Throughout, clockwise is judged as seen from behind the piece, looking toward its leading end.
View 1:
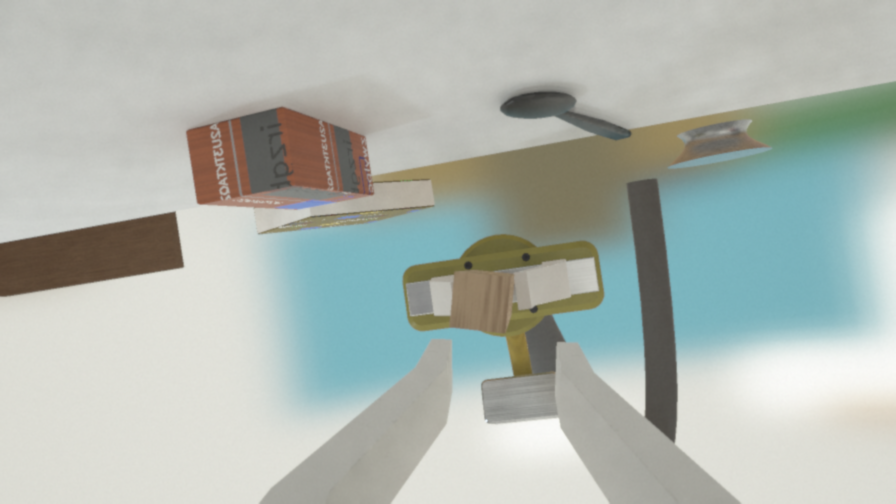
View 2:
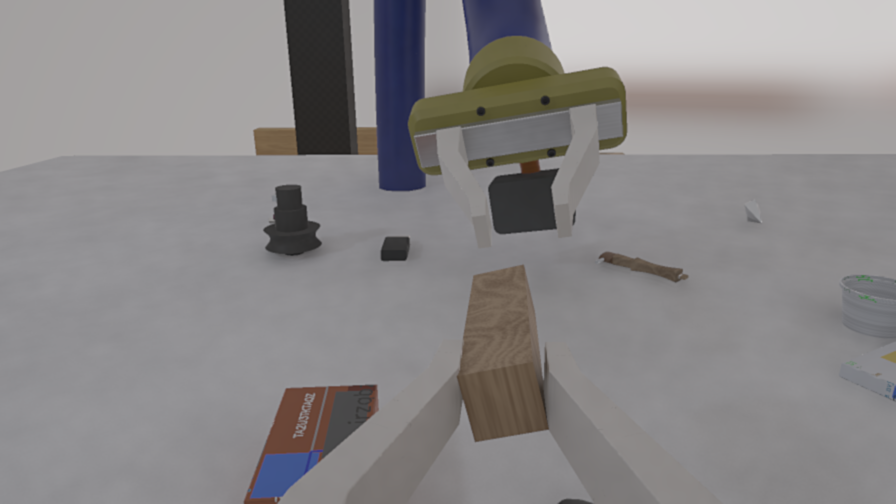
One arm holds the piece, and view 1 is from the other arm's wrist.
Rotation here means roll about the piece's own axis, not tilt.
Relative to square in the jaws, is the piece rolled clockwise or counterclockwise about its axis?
Counterclockwise

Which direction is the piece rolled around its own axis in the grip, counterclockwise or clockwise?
Counterclockwise
